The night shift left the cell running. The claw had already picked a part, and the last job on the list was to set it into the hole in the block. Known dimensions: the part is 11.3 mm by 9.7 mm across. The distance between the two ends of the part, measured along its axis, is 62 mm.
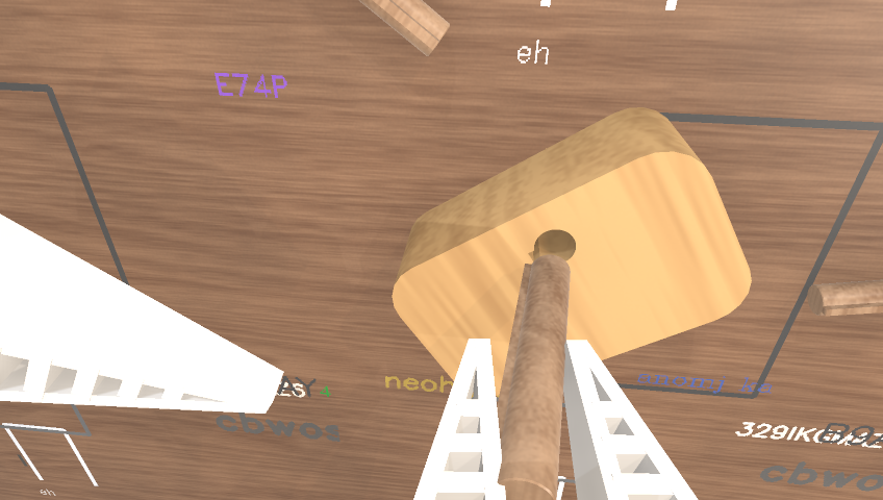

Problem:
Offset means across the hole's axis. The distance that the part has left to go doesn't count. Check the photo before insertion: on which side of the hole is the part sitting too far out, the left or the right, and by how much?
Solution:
The left, 1.9 mm

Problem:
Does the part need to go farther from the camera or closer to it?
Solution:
Closer to the camera, by 2.8 mm.

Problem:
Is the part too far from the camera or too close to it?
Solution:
Too far from the camera, by 2.8 mm.

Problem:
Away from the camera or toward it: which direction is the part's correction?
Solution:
Toward the camera.

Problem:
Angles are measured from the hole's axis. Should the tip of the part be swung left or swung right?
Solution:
It should be swung left.

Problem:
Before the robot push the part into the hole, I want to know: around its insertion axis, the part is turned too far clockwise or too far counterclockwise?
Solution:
Too far clockwise

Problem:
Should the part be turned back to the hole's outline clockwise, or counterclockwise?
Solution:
counterclockwise

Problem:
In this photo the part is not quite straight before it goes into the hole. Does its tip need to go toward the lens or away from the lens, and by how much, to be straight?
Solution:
Toward the lens, 2°
